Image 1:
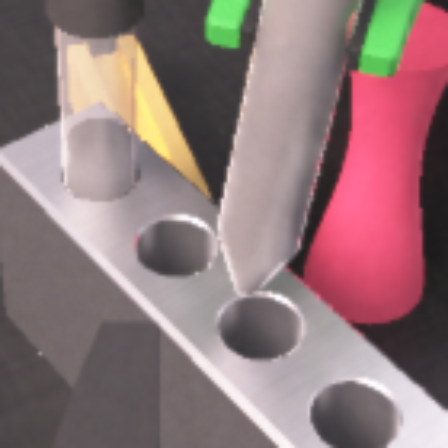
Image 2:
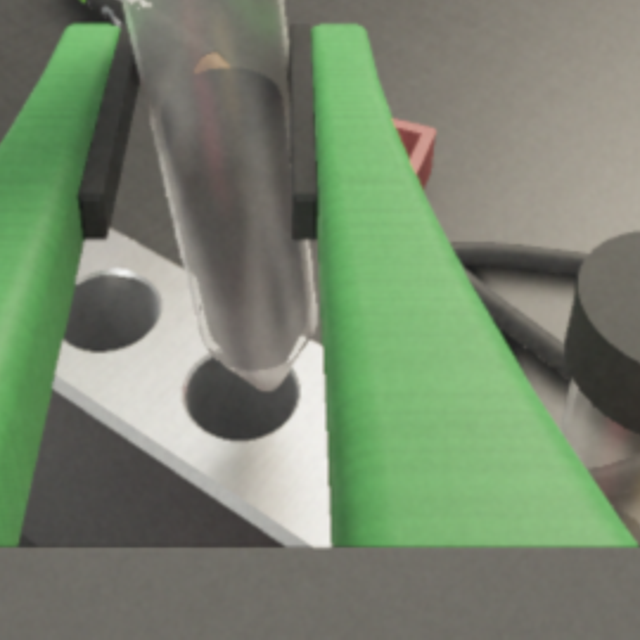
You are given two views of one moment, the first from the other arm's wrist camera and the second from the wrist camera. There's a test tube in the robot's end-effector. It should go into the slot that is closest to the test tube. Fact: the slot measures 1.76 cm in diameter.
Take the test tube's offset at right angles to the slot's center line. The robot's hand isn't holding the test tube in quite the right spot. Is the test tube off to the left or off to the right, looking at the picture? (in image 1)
It's off to the left.
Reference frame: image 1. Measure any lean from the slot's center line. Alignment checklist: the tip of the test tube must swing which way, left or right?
right
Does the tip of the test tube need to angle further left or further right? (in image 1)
Further right
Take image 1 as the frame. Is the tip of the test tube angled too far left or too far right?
Too far left
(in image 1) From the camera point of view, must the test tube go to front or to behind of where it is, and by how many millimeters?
To front, 4 mm
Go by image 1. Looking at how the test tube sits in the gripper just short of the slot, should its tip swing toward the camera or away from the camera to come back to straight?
Its tip should swing 5° away from the camera.
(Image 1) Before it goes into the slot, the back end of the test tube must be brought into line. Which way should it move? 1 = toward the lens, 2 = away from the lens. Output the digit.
1
